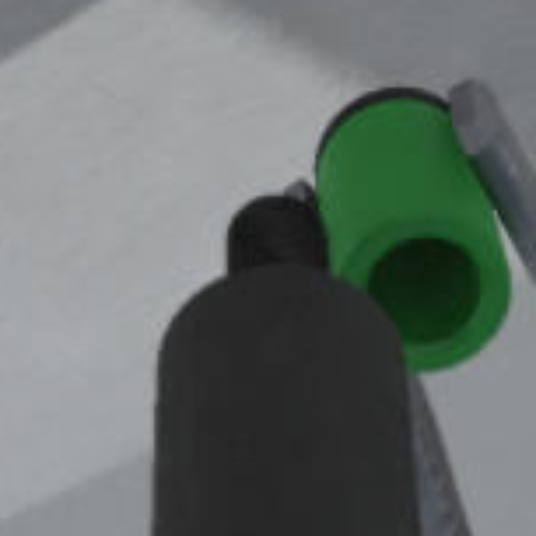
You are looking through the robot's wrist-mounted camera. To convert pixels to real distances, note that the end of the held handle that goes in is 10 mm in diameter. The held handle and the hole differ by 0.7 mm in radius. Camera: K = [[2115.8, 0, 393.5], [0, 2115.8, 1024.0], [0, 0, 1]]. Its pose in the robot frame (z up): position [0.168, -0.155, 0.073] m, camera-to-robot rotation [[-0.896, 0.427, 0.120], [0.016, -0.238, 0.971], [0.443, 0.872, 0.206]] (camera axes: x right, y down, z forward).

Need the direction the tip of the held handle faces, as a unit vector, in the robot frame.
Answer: [-0.21, 0.79, -0.57]

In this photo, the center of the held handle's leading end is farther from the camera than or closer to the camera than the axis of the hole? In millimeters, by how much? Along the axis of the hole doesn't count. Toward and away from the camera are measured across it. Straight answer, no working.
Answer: Closer, 9.0 mm

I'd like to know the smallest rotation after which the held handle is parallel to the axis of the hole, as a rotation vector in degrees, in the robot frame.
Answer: [1, -2, -3]

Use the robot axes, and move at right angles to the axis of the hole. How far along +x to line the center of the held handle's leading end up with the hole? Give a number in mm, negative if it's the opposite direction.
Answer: -10.3

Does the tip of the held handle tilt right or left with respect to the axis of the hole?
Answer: Right

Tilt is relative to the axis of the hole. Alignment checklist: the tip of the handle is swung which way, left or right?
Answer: right

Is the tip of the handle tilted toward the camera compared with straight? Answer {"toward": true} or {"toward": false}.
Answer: {"toward": true}

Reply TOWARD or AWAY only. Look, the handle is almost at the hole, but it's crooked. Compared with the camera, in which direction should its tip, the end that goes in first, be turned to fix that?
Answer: AWAY
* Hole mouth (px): (424, 296)
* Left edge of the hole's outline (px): (366, 308)
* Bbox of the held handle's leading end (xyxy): [226, 192, 328, 286]
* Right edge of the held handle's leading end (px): (327, 231)
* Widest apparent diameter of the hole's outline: 118 px
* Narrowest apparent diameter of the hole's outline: 106 px
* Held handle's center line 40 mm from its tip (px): (285, 507)
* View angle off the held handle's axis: 31 degrees
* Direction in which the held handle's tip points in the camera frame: [-0.05, -0.78, 0.63]

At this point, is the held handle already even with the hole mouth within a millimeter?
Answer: Yes
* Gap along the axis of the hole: 0.5 mm
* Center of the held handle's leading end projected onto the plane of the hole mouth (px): (277, 237)
